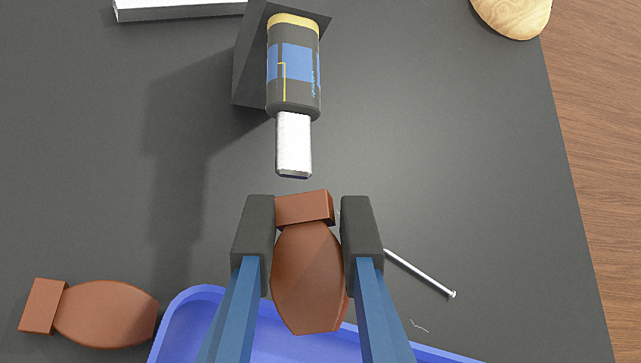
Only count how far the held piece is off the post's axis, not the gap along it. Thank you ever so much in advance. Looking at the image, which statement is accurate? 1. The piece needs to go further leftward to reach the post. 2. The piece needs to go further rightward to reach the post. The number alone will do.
1

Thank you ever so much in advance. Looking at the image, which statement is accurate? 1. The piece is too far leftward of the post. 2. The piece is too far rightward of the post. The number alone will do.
2

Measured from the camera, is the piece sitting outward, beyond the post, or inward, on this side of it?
Outward

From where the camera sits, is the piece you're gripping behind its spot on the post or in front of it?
Behind

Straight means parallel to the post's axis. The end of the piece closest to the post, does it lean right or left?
It leans left.

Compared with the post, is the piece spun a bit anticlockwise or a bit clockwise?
anticlockwise

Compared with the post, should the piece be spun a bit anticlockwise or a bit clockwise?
clockwise

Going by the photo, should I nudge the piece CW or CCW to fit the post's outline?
Nudge it 33° CW.

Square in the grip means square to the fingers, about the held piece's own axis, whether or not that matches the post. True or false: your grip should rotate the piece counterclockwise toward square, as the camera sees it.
False

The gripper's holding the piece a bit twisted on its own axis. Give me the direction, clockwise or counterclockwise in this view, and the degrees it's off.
Counterclockwise, 14°
